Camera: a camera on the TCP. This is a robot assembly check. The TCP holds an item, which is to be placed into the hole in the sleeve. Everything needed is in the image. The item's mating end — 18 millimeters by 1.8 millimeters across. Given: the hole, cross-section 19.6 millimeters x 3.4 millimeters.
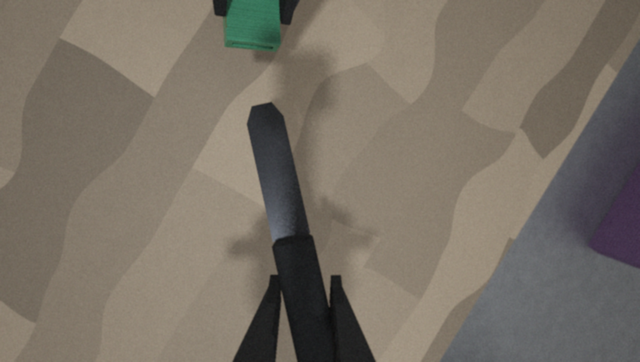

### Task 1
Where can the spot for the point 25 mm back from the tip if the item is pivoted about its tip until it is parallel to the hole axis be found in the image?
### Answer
(264, 156)

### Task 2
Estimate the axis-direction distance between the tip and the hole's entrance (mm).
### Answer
27.7

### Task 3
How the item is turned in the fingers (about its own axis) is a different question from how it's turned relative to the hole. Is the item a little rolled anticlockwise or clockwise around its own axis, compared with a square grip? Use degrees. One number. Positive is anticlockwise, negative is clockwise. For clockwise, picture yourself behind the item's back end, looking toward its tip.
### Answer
0

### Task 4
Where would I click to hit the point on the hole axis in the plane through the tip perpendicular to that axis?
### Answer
(255, 103)

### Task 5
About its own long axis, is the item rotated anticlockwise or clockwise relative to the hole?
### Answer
anticlockwise

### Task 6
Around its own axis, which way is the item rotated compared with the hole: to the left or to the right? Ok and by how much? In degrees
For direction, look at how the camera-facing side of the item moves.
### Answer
20° left

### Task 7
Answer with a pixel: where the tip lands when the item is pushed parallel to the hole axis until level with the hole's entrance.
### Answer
(258, 47)

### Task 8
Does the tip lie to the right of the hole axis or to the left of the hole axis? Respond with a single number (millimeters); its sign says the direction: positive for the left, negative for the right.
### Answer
-2.8

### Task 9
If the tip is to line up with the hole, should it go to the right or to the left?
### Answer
left

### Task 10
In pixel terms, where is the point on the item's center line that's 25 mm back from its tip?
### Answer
(273, 154)

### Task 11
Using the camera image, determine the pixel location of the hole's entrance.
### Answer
(252, 46)

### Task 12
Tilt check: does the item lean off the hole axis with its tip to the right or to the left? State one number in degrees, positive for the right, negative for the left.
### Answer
-9

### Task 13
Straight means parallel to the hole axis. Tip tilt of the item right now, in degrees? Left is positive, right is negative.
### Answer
+9°

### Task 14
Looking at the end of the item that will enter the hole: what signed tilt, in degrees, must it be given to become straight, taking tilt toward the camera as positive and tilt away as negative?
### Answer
3°

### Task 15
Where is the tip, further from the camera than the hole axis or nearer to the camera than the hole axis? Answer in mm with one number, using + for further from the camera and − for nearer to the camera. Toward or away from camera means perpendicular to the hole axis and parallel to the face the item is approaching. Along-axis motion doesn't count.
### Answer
0.9

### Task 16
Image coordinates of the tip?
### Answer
(261, 104)

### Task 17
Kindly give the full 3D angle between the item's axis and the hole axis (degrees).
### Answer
10
